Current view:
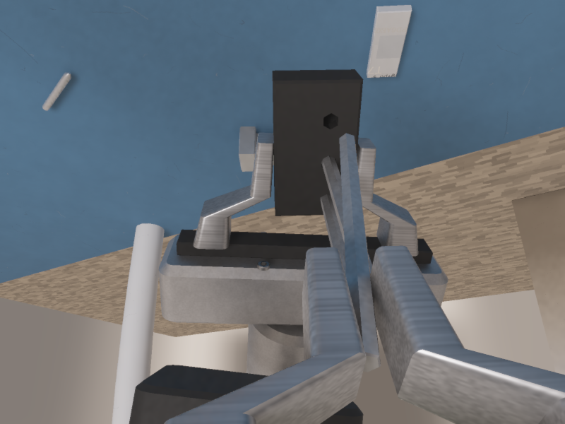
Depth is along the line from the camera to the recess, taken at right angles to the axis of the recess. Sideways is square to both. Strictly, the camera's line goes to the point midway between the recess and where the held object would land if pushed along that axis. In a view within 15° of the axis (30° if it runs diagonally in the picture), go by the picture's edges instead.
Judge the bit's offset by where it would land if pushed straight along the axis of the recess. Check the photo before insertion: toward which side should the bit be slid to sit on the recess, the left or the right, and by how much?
The left, 2.3 mm
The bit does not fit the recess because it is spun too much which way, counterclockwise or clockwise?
counterclockwise
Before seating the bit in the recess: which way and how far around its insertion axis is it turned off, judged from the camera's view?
counterclockwise 13°
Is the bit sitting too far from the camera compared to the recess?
No
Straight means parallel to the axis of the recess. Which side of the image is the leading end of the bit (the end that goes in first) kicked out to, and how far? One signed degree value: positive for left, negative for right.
-9°
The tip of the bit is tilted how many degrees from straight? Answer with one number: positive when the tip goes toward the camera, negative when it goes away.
+2°
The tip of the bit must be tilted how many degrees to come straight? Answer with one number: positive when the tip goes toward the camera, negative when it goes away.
-2°
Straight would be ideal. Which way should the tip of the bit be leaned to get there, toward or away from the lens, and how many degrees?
Away from the lens, 2°
